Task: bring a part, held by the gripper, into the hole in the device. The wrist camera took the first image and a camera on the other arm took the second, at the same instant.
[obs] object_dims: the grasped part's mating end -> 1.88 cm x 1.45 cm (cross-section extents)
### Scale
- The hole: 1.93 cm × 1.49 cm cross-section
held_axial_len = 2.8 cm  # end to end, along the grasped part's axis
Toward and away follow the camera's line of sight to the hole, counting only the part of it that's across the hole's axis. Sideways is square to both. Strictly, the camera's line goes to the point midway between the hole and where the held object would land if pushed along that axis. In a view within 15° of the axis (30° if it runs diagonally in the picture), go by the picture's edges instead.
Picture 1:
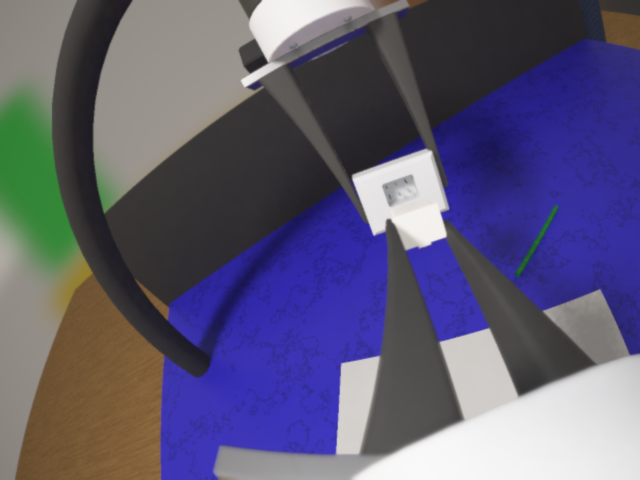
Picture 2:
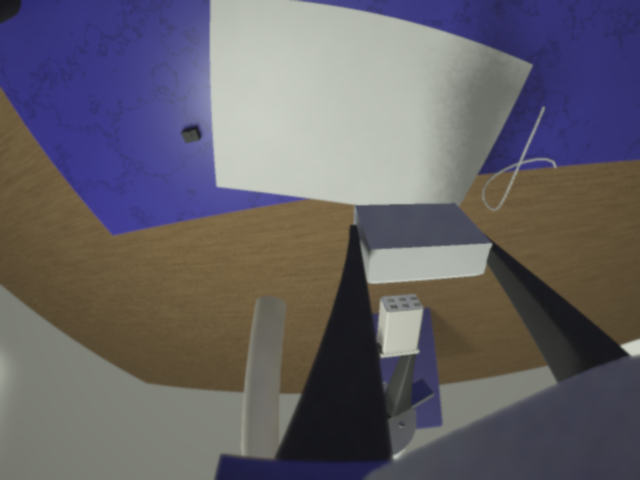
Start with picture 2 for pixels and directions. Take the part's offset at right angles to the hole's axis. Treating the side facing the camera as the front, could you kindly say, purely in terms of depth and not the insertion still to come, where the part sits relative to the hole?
Behind it
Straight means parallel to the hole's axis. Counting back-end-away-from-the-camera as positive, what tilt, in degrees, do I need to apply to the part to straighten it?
9 degrees
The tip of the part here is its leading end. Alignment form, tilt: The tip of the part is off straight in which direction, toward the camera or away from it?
The tip is off straight by 9° away from the camera.
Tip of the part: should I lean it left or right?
Right.
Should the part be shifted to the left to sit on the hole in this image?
No
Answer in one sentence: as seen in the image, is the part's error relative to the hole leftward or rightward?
Its error is leftward.
